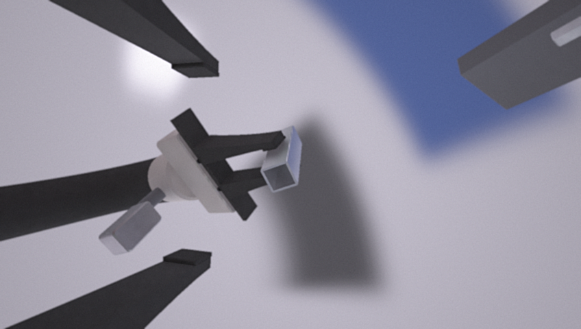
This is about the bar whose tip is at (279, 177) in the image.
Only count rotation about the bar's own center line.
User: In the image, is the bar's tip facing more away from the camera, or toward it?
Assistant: toward
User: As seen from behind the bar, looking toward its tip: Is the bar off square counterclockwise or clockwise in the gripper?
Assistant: counterclockwise
